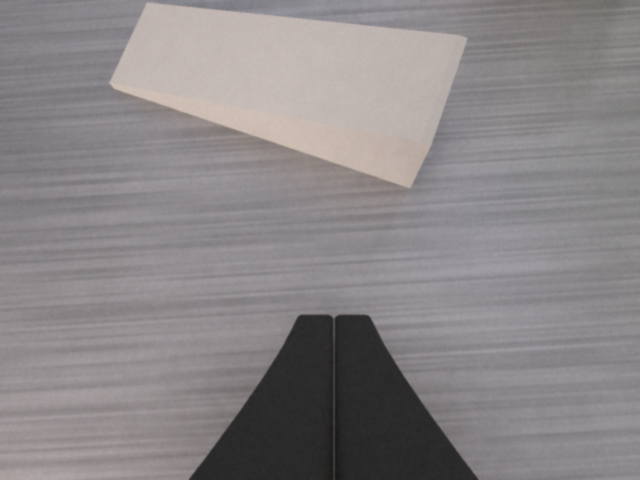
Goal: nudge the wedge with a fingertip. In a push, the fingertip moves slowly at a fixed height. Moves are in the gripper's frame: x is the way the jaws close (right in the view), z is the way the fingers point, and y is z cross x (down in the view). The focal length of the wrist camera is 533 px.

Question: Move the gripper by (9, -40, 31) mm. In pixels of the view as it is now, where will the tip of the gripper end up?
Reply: (378, 89)

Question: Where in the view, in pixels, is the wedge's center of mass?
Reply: (313, 90)

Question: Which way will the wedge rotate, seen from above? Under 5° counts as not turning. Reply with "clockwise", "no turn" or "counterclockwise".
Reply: counterclockwise
